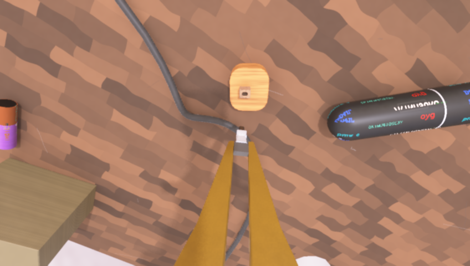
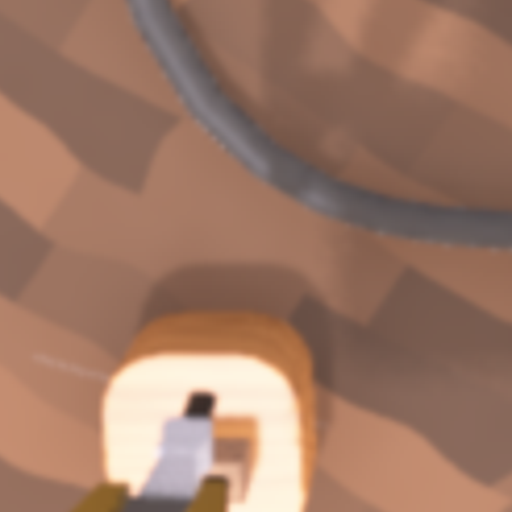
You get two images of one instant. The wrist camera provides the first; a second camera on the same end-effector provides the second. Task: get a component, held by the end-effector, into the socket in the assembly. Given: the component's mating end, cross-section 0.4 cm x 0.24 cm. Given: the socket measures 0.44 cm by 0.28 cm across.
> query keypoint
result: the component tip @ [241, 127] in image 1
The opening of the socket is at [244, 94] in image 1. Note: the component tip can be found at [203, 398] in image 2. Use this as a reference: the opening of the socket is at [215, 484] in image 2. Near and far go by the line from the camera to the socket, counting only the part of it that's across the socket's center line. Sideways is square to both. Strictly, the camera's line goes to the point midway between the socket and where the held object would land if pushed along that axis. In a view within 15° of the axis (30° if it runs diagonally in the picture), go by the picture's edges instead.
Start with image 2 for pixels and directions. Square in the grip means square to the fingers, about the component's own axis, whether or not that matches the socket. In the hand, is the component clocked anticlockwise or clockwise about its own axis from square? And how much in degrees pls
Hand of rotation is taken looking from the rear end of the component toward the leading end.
Unclear from this view: probably between 33° clockwise and 7° anticlockwise. I'd look again from closer, or from another side.
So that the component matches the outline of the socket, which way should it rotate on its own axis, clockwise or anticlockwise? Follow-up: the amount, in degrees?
Can't tell exactly from this view: somewhere between 0° and 40° anticlockwise. A closer look or another angle would help.
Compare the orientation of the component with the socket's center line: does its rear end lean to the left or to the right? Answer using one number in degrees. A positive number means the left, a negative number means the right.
-2
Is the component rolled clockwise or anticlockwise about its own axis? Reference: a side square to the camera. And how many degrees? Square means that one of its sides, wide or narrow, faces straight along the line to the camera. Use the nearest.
Hard to tell from this view: somewhere between 6° anticlockwise and 46° anticlockwise. I'd look again from closer, or from another side.
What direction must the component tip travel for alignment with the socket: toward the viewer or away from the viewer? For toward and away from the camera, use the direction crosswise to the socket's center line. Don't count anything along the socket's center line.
away
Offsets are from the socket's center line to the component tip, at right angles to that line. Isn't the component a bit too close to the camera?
Yes
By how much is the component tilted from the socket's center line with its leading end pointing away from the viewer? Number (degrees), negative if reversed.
-5
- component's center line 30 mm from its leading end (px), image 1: [241, 146]
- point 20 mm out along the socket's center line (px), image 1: [244, 103]
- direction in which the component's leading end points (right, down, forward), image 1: [0.04, -0.40, 0.92]
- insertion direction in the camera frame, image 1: [0.04, -0.47, 0.88]
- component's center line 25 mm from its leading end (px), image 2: [167, 498]
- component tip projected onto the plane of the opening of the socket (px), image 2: [220, 356]
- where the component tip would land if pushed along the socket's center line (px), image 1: [241, 119]
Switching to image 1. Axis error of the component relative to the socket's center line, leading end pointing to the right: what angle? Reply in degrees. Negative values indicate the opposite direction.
0
